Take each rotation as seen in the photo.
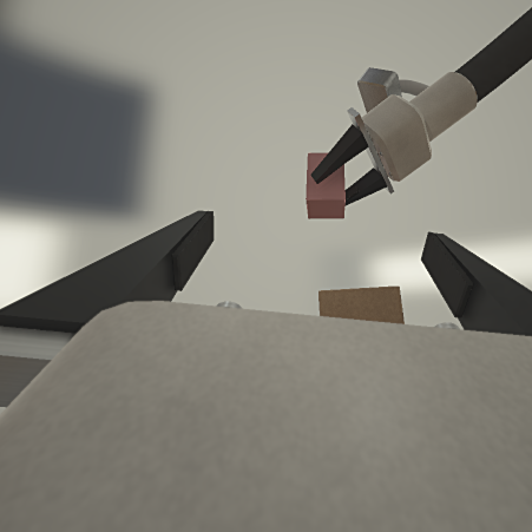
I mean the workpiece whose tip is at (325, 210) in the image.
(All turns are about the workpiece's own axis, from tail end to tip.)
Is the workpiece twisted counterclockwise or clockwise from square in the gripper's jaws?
clockwise
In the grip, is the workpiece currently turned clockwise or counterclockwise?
clockwise
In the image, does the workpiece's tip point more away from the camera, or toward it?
toward
